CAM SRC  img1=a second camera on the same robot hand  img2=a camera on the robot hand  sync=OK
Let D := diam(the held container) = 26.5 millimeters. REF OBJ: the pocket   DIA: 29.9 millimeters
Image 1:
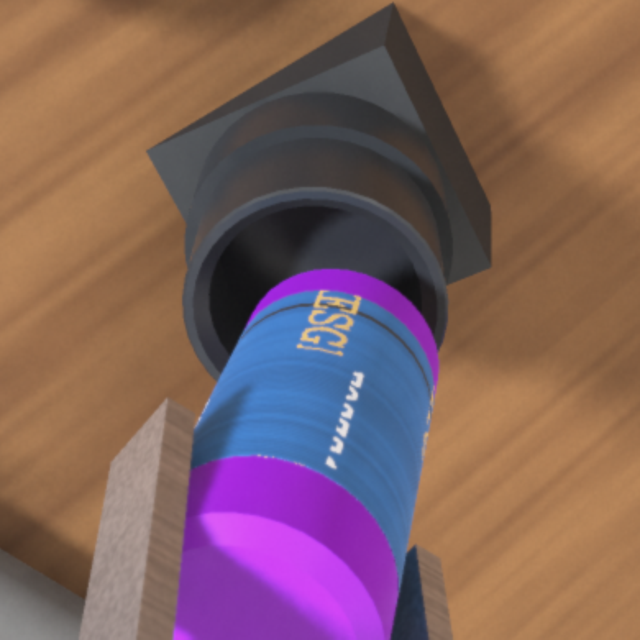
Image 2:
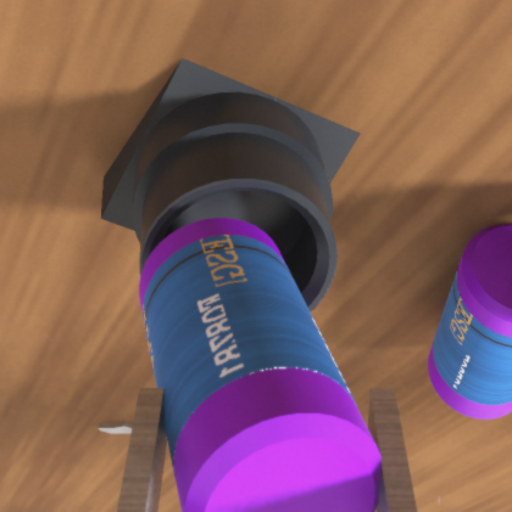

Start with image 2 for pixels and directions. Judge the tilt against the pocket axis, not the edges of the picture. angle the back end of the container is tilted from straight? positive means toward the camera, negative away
+4°
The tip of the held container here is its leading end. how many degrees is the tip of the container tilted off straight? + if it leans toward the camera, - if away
-4°
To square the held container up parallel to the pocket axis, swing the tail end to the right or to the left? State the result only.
Left
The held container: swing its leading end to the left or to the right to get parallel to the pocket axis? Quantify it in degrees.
Right, 9°
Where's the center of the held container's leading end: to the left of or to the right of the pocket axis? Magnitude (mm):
Left, 5 mm
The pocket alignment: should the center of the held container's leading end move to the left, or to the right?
Right
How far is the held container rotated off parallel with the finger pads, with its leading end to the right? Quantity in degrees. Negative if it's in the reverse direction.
-14
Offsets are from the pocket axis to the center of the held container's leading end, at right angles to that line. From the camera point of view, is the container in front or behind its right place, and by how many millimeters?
In front, 1 mm
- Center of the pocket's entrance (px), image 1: [314, 310]
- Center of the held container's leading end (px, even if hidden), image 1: [342, 351]
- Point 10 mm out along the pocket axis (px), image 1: [312, 349]
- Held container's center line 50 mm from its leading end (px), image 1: [255, 610]
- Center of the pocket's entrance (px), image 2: [239, 265]
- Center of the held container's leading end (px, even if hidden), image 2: [210, 277]
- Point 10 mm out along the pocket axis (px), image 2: [243, 299]
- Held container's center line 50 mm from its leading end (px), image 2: [280, 481]
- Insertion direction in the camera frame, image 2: [-0.09, -0.41, 0.91]
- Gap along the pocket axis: 4 mm
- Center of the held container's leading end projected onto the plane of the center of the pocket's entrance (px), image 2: [209, 264]
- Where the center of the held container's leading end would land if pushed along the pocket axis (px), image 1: [343, 335]
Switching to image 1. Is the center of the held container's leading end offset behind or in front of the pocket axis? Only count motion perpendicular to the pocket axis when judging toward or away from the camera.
Behind
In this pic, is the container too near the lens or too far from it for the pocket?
Too far
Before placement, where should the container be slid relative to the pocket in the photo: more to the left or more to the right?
It should be slid more to the left.
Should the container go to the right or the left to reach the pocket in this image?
The left
